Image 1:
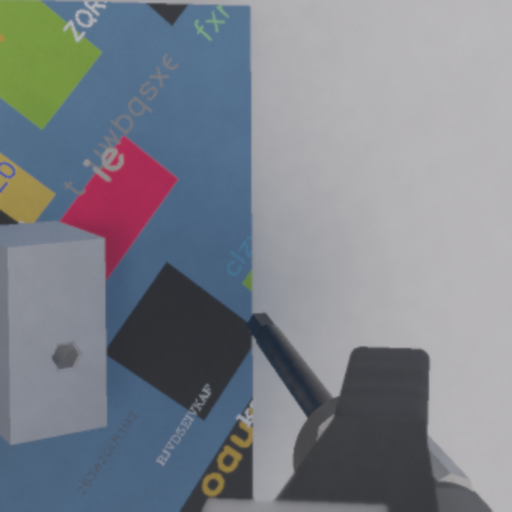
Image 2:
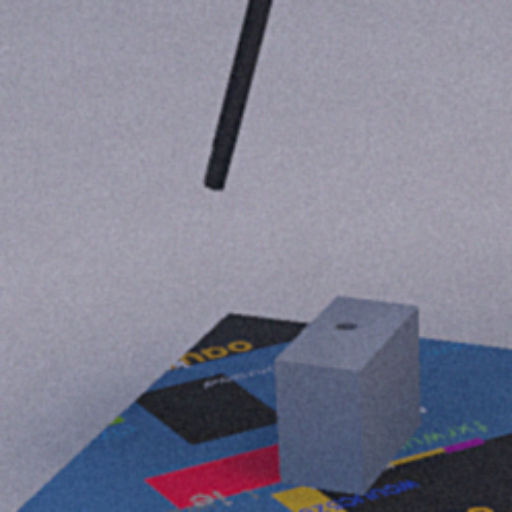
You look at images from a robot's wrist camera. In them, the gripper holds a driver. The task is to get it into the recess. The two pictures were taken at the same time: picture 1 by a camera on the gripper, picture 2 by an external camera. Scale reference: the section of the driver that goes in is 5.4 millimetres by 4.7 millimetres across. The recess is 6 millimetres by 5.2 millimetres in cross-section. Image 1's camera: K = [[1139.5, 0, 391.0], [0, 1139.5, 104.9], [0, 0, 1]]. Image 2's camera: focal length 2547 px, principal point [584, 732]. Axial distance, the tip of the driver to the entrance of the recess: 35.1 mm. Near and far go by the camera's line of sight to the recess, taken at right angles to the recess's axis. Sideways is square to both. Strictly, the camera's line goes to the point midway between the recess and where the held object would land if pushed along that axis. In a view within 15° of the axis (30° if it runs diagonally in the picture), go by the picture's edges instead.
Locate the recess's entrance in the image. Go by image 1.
[66, 357]

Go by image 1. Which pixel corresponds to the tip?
[258, 323]

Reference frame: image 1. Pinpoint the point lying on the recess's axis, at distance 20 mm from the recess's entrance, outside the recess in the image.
[99, 378]

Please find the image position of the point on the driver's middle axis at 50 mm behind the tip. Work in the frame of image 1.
[319, 405]

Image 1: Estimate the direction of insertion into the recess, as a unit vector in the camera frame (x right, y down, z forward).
[-0.57, -0.04, 0.82]

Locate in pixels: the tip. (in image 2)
[213, 186]

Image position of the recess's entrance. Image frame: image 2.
[347, 325]

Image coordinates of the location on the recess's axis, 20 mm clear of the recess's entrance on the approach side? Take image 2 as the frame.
[344, 246]

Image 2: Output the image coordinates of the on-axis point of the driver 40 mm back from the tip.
[254, 27]

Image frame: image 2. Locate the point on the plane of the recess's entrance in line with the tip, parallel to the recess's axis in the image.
[222, 326]

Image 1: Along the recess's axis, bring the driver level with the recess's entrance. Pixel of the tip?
[186, 294]

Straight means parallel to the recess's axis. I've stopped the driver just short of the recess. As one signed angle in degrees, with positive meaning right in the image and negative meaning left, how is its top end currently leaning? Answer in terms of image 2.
17°

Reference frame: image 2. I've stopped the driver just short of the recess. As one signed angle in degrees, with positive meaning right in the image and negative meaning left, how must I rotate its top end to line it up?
-17°

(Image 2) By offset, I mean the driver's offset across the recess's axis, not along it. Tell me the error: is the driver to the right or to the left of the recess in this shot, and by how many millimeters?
To the left, 30.3 millimeters

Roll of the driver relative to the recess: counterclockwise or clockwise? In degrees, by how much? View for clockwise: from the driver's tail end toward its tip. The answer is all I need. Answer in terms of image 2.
0°

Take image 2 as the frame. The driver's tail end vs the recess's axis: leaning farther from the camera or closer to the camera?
Closer

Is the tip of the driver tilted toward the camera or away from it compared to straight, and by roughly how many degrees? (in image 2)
Away from the camera, 4°

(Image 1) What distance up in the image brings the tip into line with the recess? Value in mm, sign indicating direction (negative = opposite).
-23.9

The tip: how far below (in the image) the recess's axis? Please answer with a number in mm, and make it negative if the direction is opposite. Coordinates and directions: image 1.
-23.9

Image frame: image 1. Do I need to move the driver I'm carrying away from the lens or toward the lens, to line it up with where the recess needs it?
I need to move it toward the lens.

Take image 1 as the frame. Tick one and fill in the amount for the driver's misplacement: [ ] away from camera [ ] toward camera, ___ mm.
Away from camera, 18.6 mm

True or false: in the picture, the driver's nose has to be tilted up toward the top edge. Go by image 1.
False

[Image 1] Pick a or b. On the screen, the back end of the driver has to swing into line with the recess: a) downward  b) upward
b
